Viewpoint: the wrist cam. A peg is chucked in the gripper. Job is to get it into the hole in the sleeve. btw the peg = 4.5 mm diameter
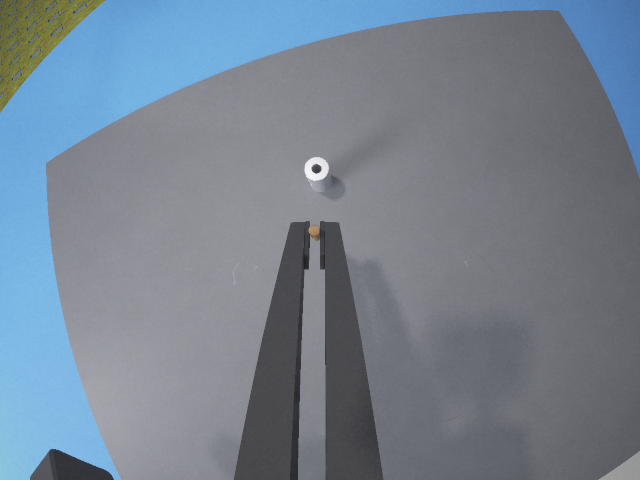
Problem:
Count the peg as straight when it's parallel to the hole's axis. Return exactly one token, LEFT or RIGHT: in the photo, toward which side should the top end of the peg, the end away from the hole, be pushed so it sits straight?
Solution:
LEFT
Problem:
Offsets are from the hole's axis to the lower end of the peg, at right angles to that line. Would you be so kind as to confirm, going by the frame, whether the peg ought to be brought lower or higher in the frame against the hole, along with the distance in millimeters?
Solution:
Higher, 39.1 mm
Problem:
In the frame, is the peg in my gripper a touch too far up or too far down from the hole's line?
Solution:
down
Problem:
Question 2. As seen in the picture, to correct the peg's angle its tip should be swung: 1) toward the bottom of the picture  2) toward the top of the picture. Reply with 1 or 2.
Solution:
1
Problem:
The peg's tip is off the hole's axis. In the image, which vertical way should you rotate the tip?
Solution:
Down
